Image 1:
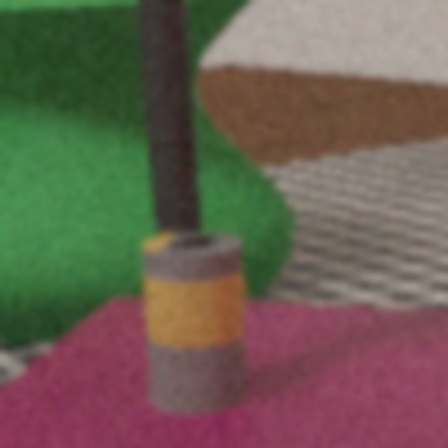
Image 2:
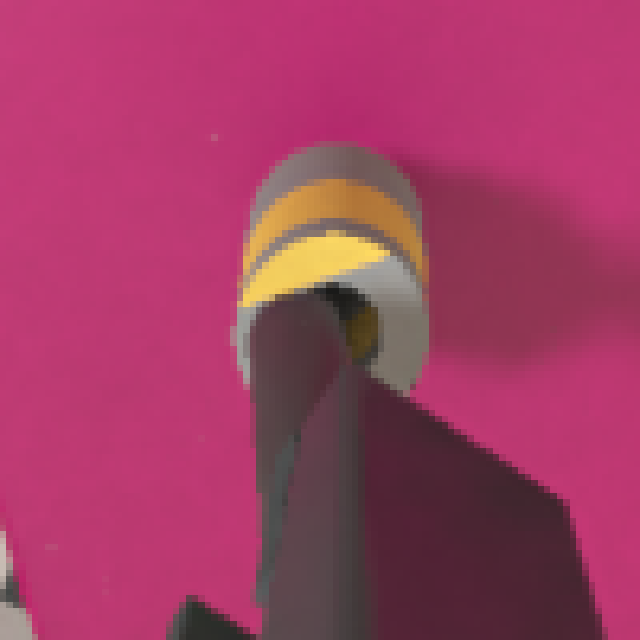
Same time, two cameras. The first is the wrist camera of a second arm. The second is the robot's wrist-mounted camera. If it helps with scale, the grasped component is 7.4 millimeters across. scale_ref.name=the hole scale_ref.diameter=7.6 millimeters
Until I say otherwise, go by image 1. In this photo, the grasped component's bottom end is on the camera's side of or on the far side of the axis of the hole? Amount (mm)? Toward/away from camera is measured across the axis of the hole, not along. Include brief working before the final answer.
Image 1: leading end at (179, 232), hole at (192, 243)
Image 2: leading end at (295, 339), hole at (332, 334)
Let g be the gap along the axis, d the offset away from image 1's camera, and s the offset to the right in image 1
s ≈ -1.9 mm
In image 1 it looks 1.7 mm out along the axis: 0.97 g + 0.23 d = 1.7
In image 2 it looks -2.7 mm across the axis (right is positive): 0.79 d + 0.61 s = -2.7
Solving: g = 2.2 mm, d = -2.0 mm
So: 2.0 mm to the camera's side

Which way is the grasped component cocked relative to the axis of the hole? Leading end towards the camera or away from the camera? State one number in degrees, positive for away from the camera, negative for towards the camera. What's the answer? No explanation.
-6

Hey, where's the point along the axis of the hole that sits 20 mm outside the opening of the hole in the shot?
(186, 111)

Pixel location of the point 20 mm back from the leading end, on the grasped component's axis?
(168, 97)

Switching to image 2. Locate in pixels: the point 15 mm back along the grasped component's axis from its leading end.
(303, 396)

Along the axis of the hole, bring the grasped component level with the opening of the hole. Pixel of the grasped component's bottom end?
(296, 329)

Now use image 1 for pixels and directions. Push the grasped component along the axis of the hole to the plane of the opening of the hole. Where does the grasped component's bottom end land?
(179, 247)

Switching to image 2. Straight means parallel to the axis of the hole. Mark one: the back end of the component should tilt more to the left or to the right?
left

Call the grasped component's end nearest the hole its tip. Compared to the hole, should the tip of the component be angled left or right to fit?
Right.
